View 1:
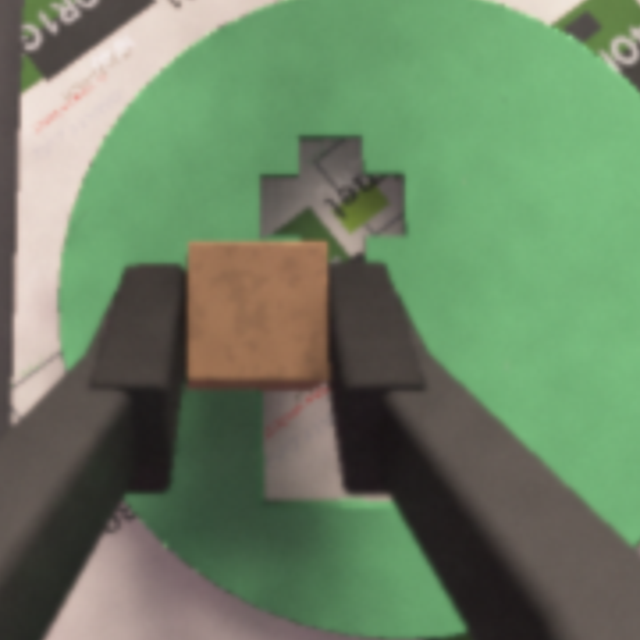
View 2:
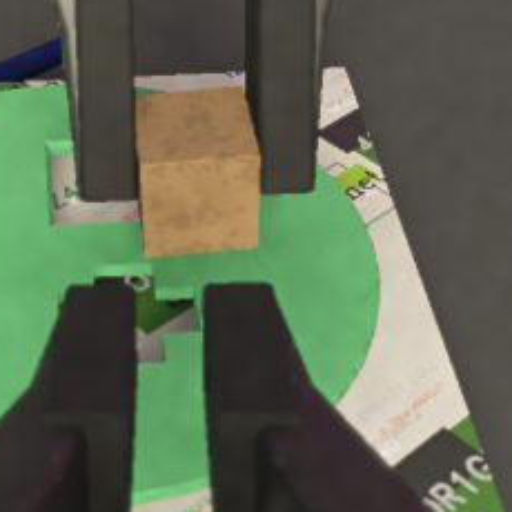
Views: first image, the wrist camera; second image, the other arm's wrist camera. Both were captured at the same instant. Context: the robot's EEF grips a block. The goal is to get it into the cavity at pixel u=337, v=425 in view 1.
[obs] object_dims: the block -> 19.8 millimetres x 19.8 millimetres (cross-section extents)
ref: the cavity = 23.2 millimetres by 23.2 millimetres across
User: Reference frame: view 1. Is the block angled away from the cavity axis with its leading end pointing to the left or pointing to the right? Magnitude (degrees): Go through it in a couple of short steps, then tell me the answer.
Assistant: Leading end at (249, 327)
20 mm back along its center line: (257, 311)
If it were straight, that would be at (248, 310)
The difference has a component of 9.0 px to the right
At about 7.03 px/mm, that's 9.0 / 7.03 = 1.3 mm
Its back end leans asin(1.3 / 20) = 4° that way, so its leading end points to the left
=> Left, 4°

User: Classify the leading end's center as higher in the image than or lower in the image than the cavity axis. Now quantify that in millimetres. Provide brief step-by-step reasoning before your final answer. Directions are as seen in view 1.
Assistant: Leading end at (249, 327), cavity at (337, 425)
Gap along the axis ≈ 3.0 mm
Pushed straight in, it lands at (249, 330)
Its miss has a component of 96.3 px toward the top of the picture
Scale that way ≈ 6.25 px/mm
Offset = 96.3 / 6.25 = 15.4 mm
=> Higher, 15.4 mm
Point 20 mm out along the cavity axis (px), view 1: (347, 420)
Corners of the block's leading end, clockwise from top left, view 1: (187, 266), (310, 266), (312, 390), (187, 389)
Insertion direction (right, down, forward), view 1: [0.10, 0.19, 0.98]
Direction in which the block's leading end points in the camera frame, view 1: [0.03, 0.19, 0.98]
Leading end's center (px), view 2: (194, 216)
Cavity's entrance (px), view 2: (112, 178)
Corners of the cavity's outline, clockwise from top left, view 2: (50, 144), (166, 139), (179, 215), (54, 221)
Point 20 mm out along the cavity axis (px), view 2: (113, 93)
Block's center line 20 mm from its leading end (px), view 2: (192, 128)
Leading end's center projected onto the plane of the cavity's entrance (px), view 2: (193, 228)

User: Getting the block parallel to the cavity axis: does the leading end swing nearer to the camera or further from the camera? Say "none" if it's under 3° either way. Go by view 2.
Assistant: none
